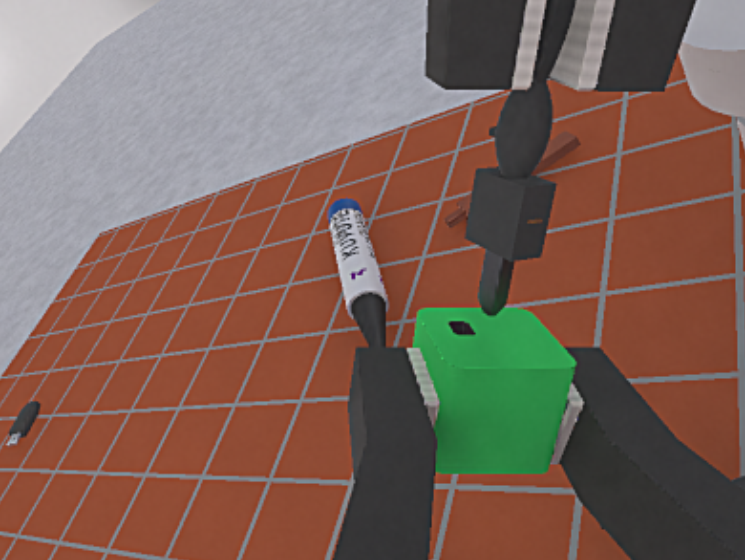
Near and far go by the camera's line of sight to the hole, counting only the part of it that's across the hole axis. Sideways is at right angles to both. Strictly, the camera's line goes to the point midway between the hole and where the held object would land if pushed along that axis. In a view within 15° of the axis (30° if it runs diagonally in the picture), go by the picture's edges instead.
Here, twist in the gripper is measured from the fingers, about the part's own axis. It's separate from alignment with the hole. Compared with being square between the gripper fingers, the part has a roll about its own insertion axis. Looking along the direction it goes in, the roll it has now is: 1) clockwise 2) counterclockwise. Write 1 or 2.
2
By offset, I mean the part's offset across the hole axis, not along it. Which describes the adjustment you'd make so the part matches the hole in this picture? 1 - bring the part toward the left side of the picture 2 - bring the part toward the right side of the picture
1
